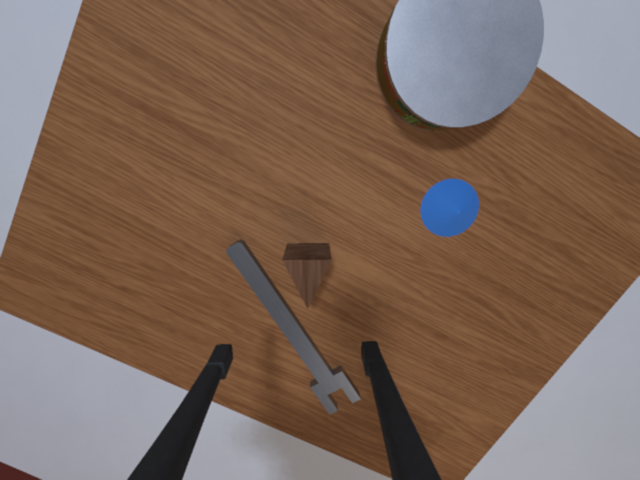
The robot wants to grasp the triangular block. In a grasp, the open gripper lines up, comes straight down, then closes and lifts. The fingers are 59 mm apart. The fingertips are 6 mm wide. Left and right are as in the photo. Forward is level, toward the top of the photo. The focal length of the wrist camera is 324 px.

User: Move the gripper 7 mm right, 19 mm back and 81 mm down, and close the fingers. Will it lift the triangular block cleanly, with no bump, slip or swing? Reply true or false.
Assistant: false

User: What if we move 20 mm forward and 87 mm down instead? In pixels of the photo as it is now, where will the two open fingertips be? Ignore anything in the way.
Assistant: (261, 253) and (345, 251)

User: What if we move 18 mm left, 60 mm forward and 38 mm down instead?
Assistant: (207, 209) and (320, 207)

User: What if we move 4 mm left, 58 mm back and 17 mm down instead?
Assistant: (239, 425) and (345, 422)

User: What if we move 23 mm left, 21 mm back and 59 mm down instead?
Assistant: (221, 325) and (312, 324)

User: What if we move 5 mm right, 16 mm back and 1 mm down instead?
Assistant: (246, 380) and (370, 377)

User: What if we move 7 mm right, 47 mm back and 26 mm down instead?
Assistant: (261, 395) and (364, 393)

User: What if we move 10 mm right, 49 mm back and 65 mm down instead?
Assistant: (275, 357) and (360, 355)

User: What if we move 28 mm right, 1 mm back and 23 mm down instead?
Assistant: (297, 327) and (408, 324)
